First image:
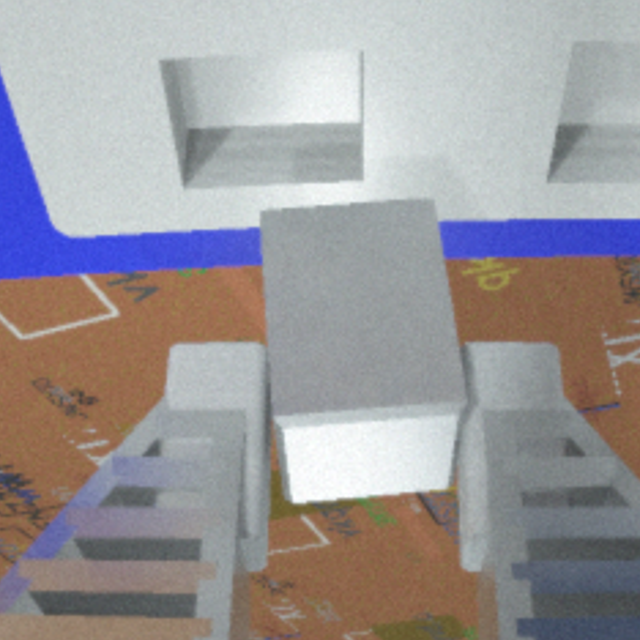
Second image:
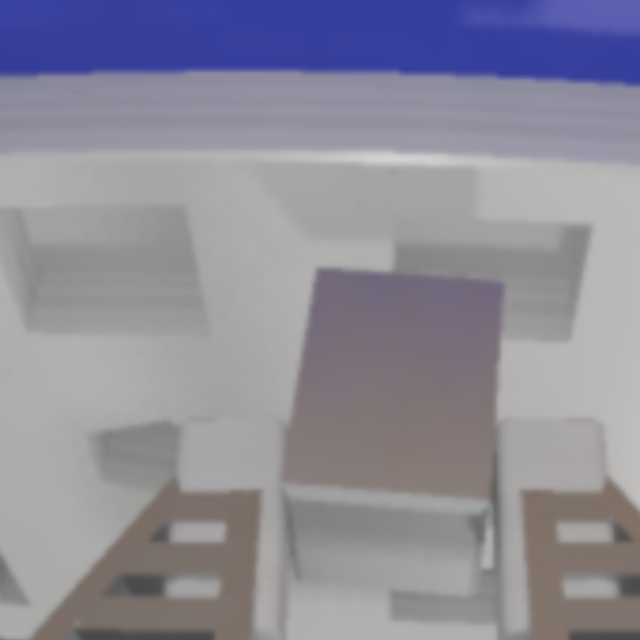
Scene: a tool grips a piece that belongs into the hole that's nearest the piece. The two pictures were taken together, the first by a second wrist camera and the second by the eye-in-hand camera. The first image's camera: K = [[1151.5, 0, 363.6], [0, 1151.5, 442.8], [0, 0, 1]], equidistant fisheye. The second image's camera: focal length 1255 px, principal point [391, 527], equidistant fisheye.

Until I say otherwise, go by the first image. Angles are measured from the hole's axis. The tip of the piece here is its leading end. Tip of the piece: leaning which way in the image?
Left
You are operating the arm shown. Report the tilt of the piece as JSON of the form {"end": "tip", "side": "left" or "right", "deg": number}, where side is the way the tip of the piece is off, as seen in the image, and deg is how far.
{"end": "tip", "side": "left", "deg": 3.1}
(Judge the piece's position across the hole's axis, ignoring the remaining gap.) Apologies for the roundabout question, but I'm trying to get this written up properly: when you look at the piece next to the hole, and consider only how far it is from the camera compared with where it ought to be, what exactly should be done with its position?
Move it closer to the camera
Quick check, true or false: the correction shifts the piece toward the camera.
True
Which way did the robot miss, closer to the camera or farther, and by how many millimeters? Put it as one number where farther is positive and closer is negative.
+8 mm
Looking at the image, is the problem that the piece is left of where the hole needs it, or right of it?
It's right of it.
